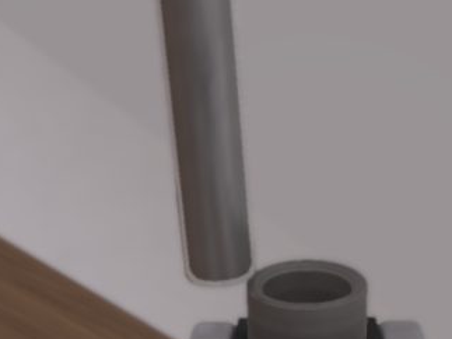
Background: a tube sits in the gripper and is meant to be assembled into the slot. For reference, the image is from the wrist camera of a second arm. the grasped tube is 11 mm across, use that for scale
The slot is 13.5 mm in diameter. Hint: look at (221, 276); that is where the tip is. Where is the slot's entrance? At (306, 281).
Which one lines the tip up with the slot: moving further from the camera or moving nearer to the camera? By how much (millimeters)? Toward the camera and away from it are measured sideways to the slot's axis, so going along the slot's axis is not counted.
Nearer, 1.8 mm
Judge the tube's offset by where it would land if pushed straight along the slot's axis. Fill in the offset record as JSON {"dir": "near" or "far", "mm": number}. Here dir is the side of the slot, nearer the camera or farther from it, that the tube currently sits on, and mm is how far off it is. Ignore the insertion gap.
{"dir": "far", "mm": 1.8}
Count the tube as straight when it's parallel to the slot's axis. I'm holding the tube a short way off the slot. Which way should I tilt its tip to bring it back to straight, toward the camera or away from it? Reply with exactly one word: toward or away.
away
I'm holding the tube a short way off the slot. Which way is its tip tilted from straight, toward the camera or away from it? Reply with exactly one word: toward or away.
toward
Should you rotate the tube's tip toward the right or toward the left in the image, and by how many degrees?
Toward the left, 2.7°
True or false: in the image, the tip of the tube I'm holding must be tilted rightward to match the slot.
False
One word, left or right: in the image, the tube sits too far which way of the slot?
left
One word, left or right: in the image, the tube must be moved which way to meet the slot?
right
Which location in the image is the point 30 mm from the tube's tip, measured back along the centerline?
(202, 73)
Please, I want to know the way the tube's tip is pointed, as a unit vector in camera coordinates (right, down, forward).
[0.05, 0.94, 0.33]
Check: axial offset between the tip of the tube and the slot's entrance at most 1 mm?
Yes
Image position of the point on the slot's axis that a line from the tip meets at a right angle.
(306, 278)
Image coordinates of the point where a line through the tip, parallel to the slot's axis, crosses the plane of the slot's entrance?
(221, 278)
